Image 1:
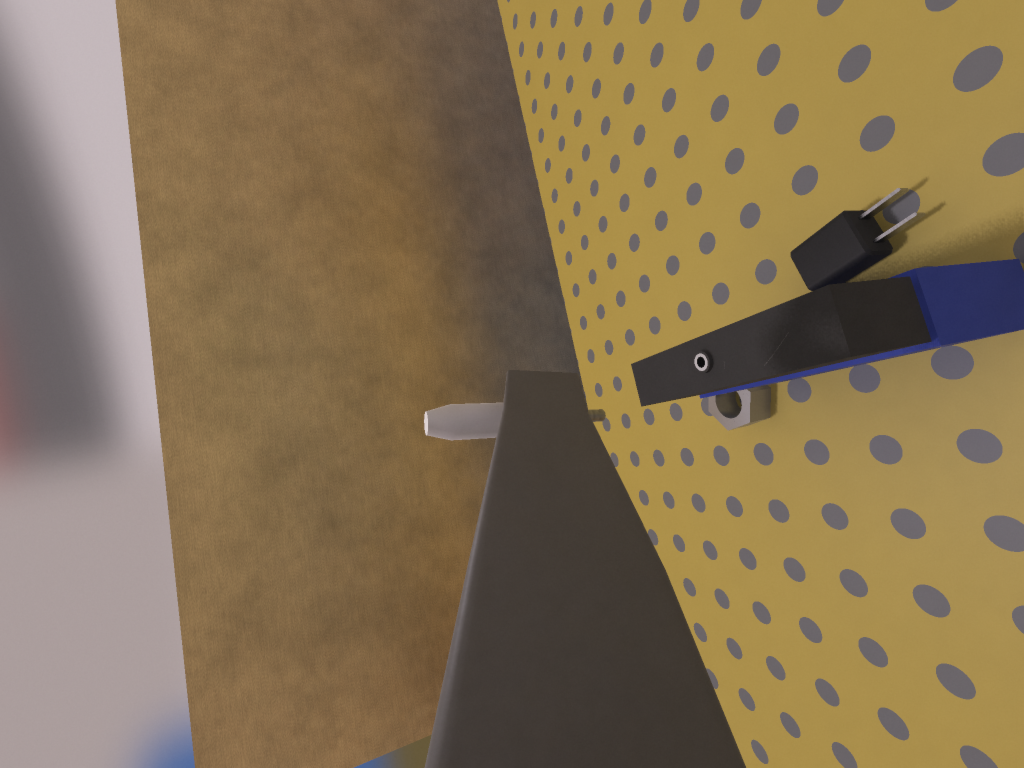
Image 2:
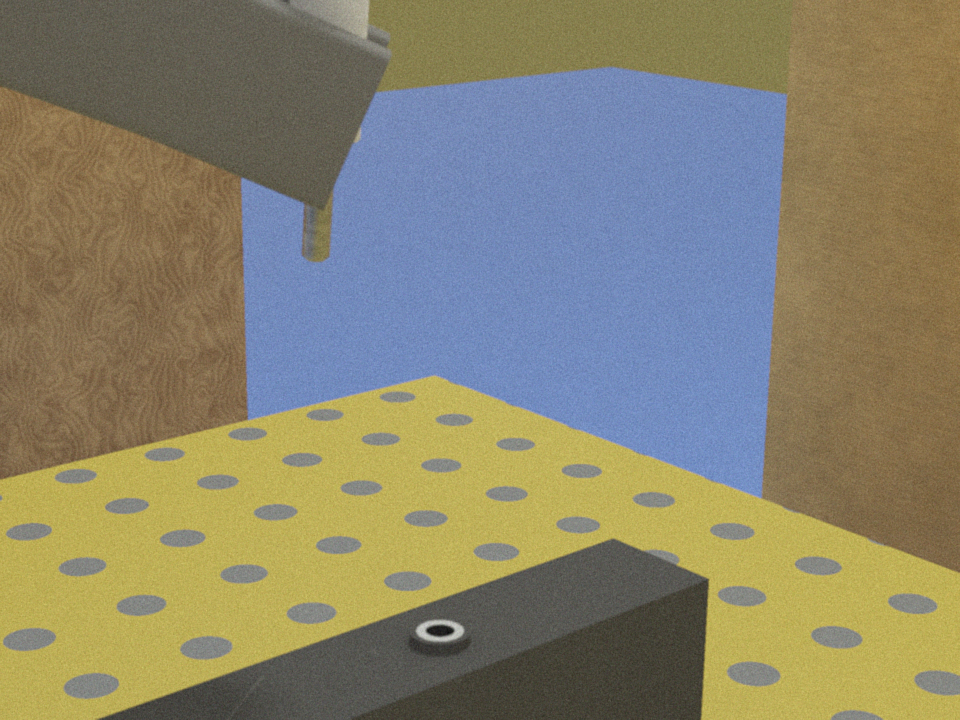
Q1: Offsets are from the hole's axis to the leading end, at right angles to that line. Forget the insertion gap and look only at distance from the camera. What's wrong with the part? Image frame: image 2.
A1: Too far from the camera.

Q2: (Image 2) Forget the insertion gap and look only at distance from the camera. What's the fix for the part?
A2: Move it toward the camera.

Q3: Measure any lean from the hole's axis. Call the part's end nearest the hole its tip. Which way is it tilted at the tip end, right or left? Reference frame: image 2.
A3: left

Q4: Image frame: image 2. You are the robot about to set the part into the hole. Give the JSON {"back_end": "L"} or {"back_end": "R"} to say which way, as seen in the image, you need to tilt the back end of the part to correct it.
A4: {"back_end": "L"}

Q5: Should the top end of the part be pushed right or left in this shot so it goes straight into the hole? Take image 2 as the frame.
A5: Left.

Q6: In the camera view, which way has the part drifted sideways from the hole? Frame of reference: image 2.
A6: To the left

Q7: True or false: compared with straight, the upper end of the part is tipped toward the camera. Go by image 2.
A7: True

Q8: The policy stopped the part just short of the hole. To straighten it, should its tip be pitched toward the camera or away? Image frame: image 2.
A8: Its tip should be pitched toward the camera.
